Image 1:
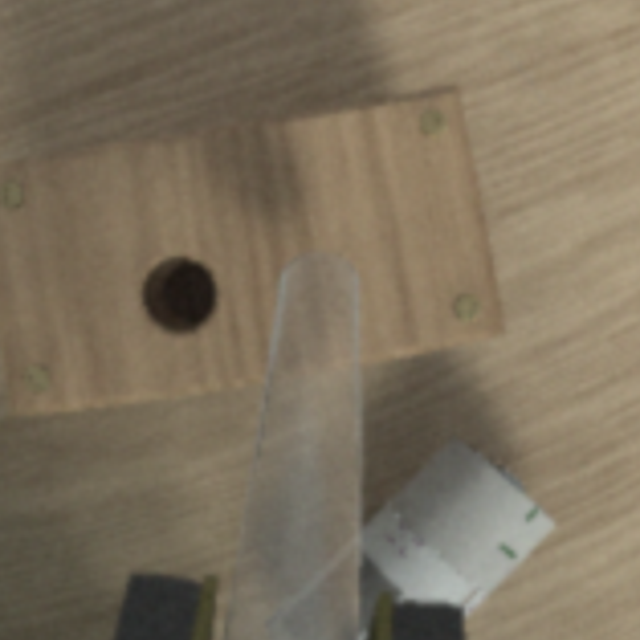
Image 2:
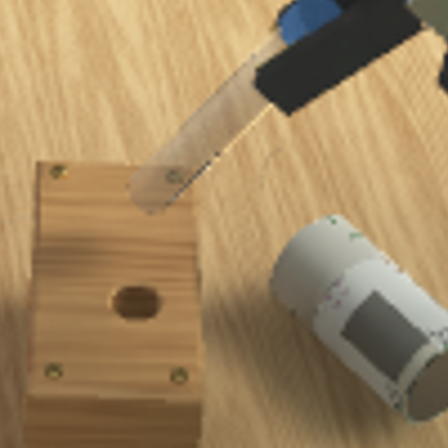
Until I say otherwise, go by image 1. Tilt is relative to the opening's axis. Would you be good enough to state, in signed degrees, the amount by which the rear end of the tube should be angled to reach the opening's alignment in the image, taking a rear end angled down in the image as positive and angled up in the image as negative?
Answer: -28°
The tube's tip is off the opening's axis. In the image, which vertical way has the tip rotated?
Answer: Up
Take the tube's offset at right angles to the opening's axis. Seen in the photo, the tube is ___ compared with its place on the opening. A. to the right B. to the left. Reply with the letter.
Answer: A
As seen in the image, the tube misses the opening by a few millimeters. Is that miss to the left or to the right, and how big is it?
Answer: To the right, 19 mm
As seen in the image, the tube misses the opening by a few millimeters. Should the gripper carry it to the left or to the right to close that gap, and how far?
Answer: To the left, 19 mm
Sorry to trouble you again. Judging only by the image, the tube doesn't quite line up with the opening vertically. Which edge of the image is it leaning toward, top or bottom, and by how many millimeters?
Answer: Top, 2 mm
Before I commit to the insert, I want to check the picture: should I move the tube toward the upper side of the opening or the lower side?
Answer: Move it toward the lower side in the picture.
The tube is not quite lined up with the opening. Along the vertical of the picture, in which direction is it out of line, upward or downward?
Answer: Upward
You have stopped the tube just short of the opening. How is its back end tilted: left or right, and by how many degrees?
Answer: Left, 5°
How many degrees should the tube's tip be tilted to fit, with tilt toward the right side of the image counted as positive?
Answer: -5°
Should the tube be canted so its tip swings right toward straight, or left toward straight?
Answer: Left
